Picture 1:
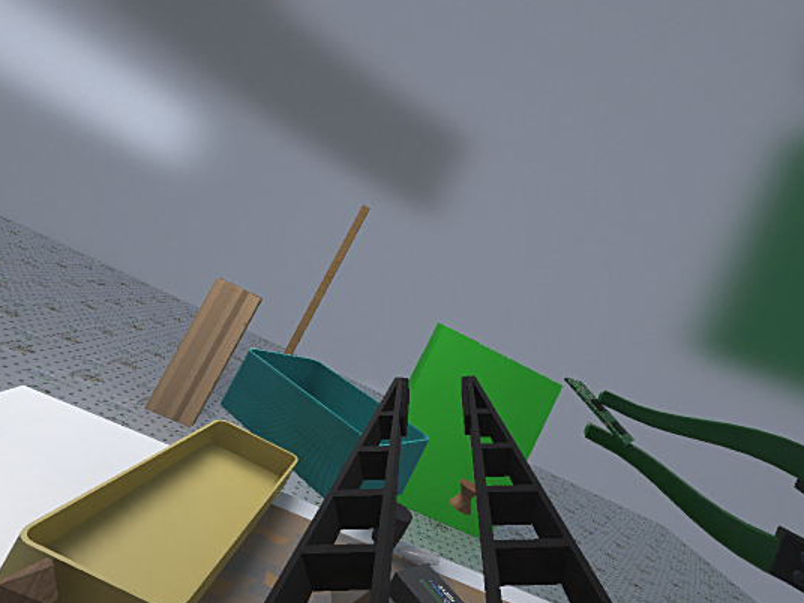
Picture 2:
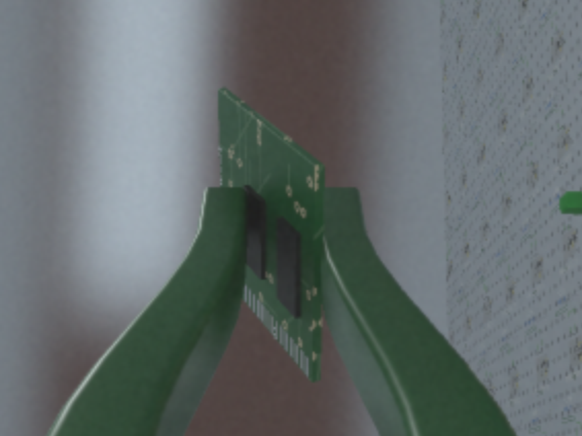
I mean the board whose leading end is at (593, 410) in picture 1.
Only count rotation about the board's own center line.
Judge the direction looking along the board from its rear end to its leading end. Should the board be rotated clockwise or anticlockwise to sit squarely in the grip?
Clockwise
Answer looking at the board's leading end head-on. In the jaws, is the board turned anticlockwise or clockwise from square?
Clockwise
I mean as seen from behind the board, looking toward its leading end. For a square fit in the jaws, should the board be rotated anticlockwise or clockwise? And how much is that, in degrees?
Clockwise, 24 degrees
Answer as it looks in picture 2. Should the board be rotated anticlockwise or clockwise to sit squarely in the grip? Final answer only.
Clockwise
